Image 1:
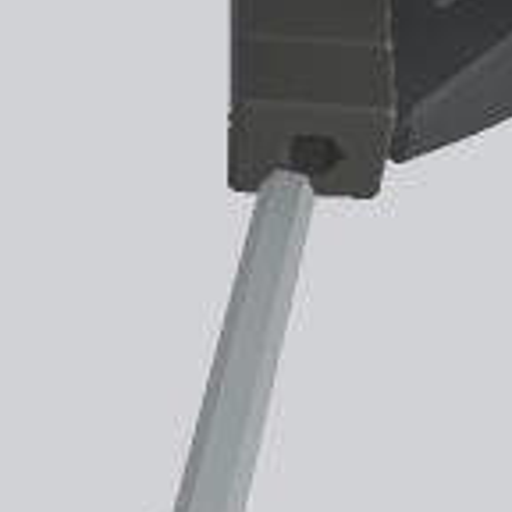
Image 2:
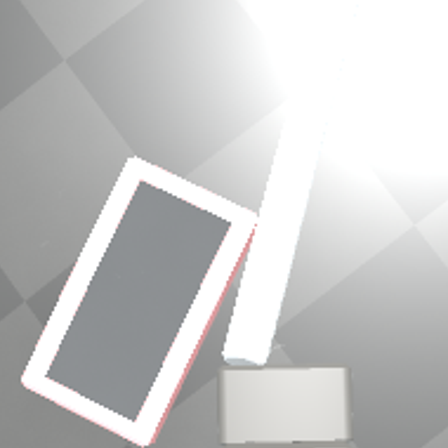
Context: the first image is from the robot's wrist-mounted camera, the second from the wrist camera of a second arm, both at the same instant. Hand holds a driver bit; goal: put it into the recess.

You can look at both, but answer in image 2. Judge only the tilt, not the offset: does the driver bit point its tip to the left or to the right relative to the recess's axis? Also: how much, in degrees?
Left, 15°
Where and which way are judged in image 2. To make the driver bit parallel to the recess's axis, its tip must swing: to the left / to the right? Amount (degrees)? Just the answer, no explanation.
Right, 15°
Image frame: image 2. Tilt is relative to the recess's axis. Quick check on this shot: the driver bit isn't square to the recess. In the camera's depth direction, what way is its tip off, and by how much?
Toward the camera, 11°
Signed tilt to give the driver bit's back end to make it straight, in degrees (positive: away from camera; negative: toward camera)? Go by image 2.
-11°
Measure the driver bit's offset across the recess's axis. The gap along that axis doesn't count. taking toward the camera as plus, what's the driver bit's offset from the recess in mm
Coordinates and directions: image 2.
-1.3 mm
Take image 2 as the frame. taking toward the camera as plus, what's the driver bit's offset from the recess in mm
-1.3 mm
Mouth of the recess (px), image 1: (310,154)
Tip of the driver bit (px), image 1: (288,189)
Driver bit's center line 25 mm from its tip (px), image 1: (227,435)
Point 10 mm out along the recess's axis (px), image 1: (313,271)
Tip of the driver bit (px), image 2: (243,364)
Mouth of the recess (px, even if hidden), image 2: (283,370)
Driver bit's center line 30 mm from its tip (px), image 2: (325,53)
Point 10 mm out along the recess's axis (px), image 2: (280,246)
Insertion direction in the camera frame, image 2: [0.03, 0.99, -0.11]
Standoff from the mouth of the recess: 0.7 mm
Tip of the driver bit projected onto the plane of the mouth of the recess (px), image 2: (243,372)
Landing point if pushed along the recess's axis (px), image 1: (288,182)
